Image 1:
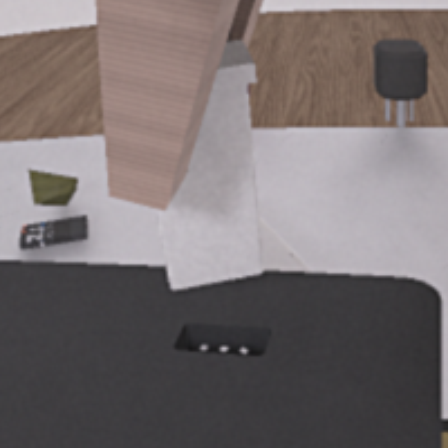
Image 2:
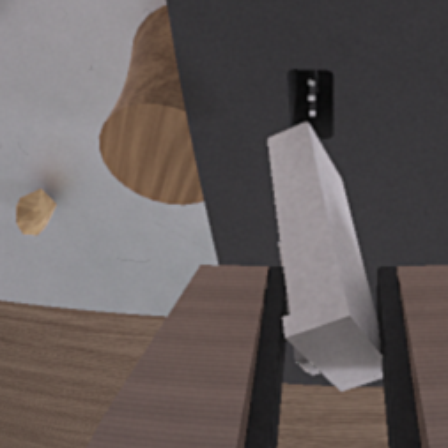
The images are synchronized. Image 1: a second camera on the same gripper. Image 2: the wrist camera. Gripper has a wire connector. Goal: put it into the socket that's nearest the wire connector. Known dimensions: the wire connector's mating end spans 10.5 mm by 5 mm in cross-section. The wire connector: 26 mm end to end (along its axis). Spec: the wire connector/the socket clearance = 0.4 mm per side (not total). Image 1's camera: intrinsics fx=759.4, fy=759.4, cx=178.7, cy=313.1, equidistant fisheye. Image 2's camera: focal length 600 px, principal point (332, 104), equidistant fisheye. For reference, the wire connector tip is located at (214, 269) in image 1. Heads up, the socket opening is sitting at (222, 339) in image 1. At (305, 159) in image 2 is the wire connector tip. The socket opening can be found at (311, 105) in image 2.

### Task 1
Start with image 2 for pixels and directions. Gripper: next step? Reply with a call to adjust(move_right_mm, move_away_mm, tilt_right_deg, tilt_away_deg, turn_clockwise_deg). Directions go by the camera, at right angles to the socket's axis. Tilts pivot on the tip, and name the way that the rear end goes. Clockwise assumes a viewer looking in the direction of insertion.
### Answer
adjust(-0.1, -0.1, -11, 4, 22)
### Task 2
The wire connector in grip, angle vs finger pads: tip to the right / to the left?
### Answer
Left
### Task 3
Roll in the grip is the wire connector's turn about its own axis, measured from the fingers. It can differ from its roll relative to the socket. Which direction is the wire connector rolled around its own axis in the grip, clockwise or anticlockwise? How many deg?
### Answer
Anticlockwise, 22°
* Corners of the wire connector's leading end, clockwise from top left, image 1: (166, 263), (254, 246), (263, 274), (171, 292)
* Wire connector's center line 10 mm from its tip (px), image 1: (204, 198)
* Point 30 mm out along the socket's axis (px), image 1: (196, 99)
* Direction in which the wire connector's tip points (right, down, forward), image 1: [0.13, 0.70, 0.70]
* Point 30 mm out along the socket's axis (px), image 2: (288, 307)
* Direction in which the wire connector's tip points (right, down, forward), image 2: [-0.16, -0.58, 0.80]
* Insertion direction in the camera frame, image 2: [0.04, -0.62, 0.78]
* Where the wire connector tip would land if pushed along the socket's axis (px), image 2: (311, 106)
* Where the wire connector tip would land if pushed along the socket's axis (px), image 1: (221, 339)
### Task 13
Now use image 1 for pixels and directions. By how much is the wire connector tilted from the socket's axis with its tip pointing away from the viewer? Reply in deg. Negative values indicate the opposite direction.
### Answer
12
